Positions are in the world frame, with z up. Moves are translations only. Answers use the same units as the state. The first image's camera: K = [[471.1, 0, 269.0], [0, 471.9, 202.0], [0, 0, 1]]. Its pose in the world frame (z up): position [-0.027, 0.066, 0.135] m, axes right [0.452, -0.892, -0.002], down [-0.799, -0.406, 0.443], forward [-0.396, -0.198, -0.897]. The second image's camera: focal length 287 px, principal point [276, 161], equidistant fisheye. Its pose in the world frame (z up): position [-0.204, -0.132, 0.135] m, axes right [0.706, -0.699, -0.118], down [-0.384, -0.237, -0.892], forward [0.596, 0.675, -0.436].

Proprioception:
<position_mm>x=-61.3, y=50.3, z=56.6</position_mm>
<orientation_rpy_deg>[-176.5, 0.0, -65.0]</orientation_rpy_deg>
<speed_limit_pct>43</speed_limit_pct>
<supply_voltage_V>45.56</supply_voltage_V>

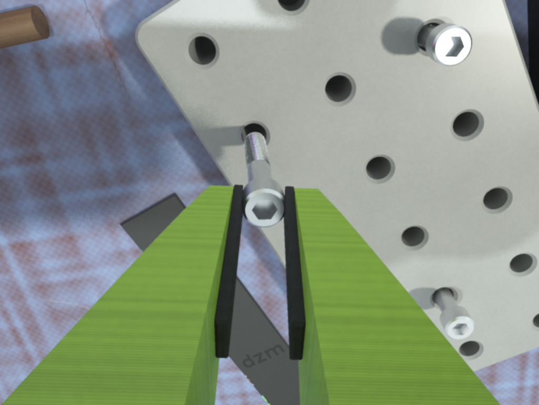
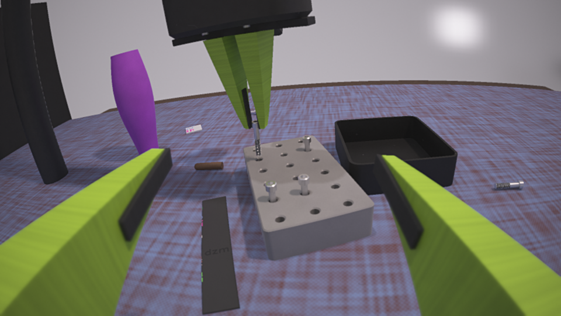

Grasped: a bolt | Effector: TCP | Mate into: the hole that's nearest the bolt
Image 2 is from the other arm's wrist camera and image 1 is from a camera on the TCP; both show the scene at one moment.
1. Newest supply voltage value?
45.56 V
